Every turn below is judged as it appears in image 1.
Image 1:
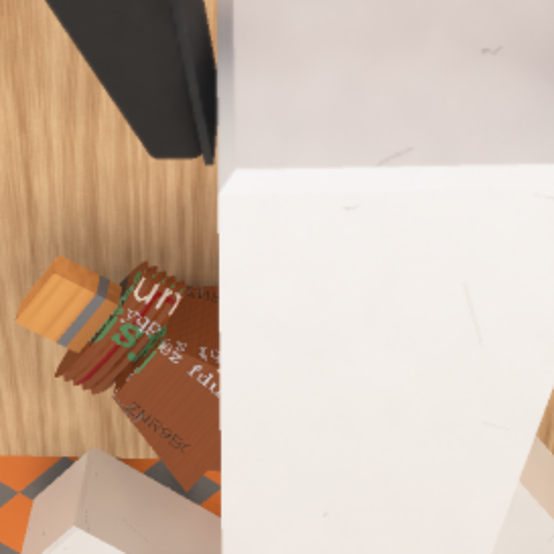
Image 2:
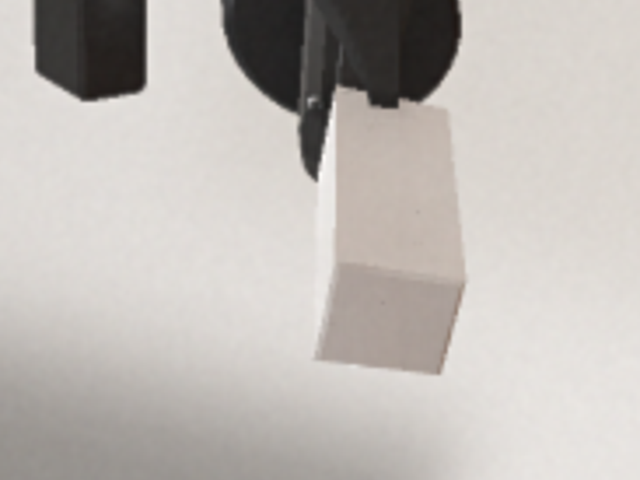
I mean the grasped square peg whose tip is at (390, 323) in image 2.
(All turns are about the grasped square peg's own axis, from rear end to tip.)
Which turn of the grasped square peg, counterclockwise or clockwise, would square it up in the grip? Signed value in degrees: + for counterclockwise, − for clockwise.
-5
